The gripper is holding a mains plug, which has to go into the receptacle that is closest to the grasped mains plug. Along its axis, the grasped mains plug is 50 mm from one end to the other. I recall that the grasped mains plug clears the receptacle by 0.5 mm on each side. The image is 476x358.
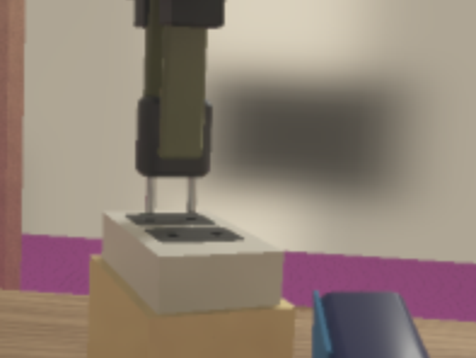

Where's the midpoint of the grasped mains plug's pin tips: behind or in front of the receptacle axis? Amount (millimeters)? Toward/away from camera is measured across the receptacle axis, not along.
Can't tell exactly from this view: probably between 14.0 mm in front and 9.0 mm behind. A closer look or another angle would help.
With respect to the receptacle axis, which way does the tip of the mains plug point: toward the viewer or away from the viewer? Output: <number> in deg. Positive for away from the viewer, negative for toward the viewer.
0
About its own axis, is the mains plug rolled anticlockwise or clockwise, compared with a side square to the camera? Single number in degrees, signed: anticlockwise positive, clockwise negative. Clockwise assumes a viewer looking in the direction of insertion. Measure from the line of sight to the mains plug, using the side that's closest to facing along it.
+19
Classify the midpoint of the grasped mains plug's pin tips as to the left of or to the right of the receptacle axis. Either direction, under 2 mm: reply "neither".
neither
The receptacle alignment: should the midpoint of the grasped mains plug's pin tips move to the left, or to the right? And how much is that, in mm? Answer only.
left, 0.2 mm
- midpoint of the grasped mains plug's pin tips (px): (170, 212)
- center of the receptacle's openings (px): (169, 219)
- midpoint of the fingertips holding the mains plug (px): (170, 154)
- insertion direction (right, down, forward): [-0.05, 0.99, 0.14]
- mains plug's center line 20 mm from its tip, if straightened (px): (172, 167)
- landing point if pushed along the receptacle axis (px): (170, 219)
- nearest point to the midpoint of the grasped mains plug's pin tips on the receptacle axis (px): (170, 212)
